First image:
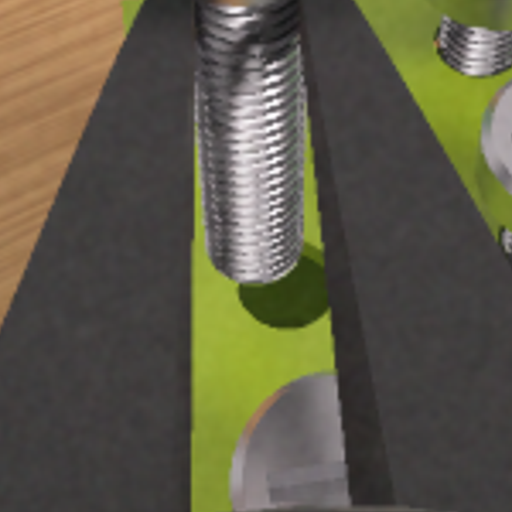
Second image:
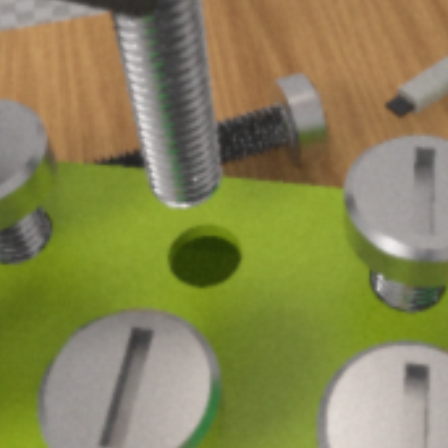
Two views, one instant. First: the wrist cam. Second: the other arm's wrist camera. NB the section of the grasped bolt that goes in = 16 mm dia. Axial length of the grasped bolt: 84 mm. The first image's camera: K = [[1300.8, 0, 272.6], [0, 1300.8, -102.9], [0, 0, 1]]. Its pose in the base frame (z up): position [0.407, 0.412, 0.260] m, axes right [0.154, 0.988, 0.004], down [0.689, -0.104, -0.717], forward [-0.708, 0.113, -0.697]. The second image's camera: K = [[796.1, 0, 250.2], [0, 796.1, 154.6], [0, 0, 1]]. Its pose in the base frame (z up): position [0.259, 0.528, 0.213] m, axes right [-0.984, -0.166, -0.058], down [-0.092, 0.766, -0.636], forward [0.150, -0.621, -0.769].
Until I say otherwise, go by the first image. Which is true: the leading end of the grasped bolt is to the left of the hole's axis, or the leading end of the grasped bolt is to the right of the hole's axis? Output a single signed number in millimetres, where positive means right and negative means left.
-5.3
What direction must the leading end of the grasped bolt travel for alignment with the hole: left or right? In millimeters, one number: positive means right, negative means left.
+5.3
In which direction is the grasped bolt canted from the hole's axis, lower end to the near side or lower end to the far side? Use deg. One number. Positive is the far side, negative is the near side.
-1
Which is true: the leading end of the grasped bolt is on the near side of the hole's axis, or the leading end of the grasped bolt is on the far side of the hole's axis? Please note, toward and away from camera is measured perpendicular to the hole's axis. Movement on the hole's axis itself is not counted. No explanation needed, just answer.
Near side
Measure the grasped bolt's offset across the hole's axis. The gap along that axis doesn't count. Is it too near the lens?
Yes
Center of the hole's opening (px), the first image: (286, 282)
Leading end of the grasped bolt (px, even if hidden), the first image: (254, 243)
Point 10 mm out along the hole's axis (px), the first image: (287, 251)
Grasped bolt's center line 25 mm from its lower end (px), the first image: (251, 150)
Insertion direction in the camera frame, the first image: [0.00, 0.72, 0.70]
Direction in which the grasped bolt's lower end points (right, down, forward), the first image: [0.01, 0.73, 0.69]
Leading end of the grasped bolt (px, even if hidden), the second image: (185, 180)
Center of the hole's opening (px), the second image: (204, 255)
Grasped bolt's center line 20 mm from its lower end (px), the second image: (175, 118)
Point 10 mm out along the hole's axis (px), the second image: (200, 230)
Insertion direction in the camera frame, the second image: [0.06, 0.64, 0.77]
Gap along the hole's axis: 19.9 mm
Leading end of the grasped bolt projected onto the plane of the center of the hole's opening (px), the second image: (195, 232)
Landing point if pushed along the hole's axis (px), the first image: (255, 305)
